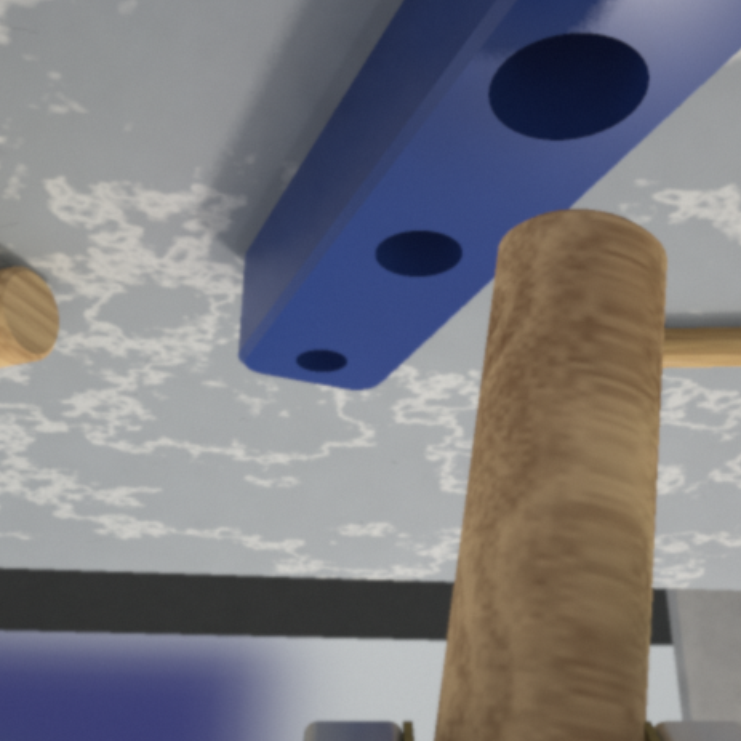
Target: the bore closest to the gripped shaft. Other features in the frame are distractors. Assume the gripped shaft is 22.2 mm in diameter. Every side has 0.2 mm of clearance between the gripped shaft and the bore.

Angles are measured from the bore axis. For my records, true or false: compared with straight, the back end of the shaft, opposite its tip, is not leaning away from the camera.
True
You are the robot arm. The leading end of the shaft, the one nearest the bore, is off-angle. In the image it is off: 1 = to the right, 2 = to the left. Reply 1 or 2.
1
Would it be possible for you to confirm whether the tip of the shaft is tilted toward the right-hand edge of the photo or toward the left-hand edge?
It is tilted toward the right-hand edge.
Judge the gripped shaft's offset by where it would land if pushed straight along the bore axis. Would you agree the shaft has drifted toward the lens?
No
